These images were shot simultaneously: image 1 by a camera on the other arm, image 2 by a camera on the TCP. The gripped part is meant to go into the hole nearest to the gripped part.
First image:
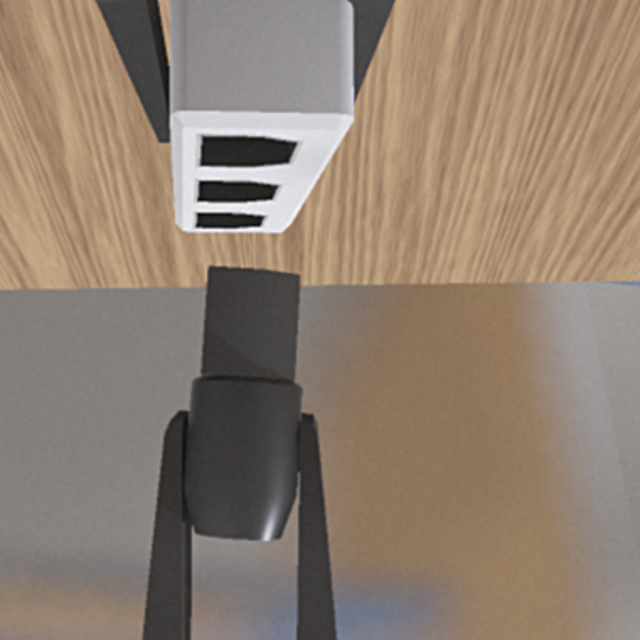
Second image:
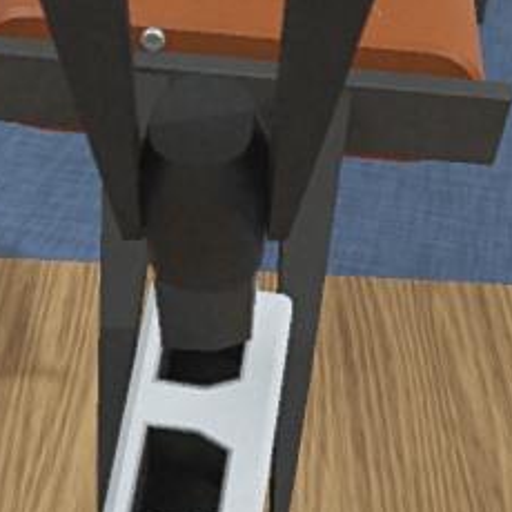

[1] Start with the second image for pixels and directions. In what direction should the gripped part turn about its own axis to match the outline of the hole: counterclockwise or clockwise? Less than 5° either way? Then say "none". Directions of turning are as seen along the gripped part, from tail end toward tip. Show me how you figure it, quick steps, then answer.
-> Across its tip, its midline runs from (167, 304) to (255, 309)
Matched to the hole, that would run from (167, 302) to (254, 311)
So it's rolled about 3° counterclockwise
So: none

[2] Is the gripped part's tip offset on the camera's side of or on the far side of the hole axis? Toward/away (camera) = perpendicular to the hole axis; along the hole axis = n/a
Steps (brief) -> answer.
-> The second image: tip at (211, 307), hole at (204, 343)
The first image: tip at (253, 278), hole at (247, 152)
Let g be the gap along the axis, d the offset away from the second image's camera, and s the offset to the right in the second image
s ≈ 0.7 mm
In the second image it looks 5.4 mm out along the axis: 0.53 g + 0.85 d = 5.4
In the first image it looks 18.1 mm out along the axis: 0.96 g - 0.27 d - 0.01 s = 18.1
Solving: g = 17.6 mm, d = -4.6 mm
So: camera's side

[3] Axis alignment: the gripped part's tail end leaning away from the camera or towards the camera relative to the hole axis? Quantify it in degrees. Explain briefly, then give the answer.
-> If it were straight, the gripped part would be seen about 34° from end-on
It's seen about 37° from end-on
Its tail end leans 37 - 34 = 3° away from the camera, so its tip points towards the camera
So: 3° away

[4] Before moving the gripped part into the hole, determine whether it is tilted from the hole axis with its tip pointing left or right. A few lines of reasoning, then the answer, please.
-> Tip at (211, 307)
30 mm back along its center line: (204, 161)
If it were straight, that would be at (218, 170)
The difference has a component of 15.1 px left
At about 8.0 px/mm, that's 15.1 / 8.0 = 1.9 mm
Its tail end leans asin(1.9 / 30) = 4° that way, so its tip points right
So: right
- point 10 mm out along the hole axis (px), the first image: (247, 221)
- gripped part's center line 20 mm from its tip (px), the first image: (245, 414)
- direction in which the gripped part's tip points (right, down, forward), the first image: [0.06, -0.99, 0.11]
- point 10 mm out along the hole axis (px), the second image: (206, 308)
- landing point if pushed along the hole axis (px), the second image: (207, 368)
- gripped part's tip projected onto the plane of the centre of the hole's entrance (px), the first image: (253, 161)
